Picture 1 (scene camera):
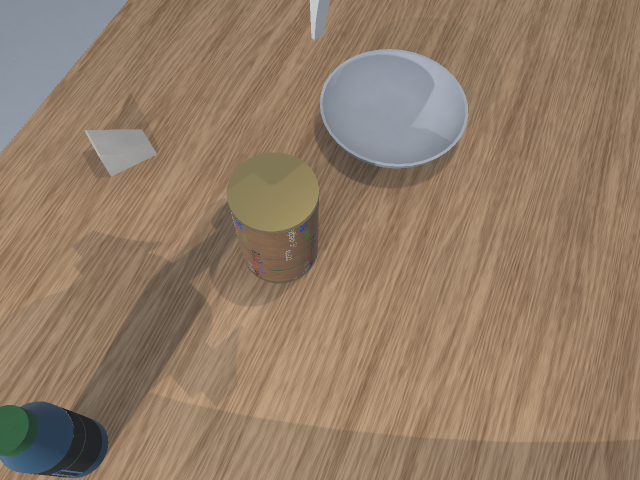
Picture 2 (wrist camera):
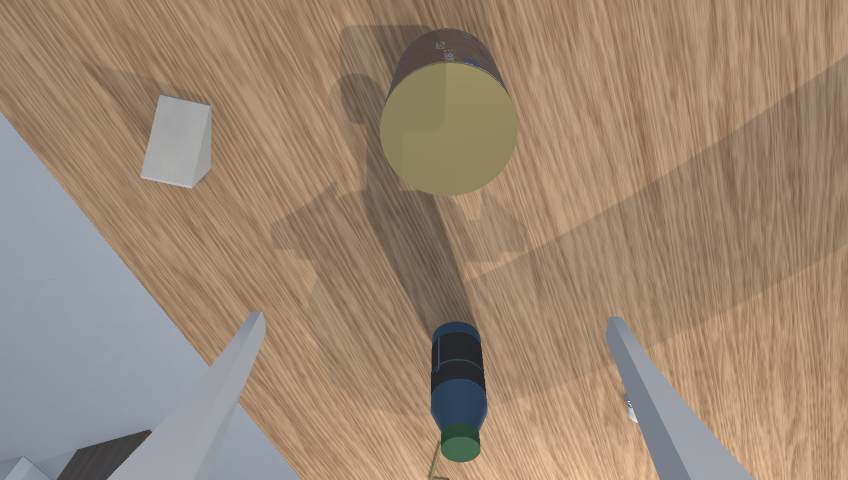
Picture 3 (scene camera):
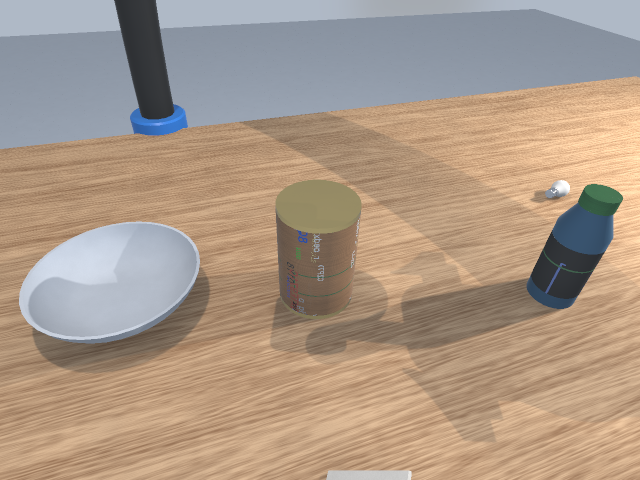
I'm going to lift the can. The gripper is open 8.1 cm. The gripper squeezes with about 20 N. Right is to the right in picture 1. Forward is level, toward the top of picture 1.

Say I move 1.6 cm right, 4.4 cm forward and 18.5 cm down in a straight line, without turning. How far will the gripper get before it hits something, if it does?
All the way
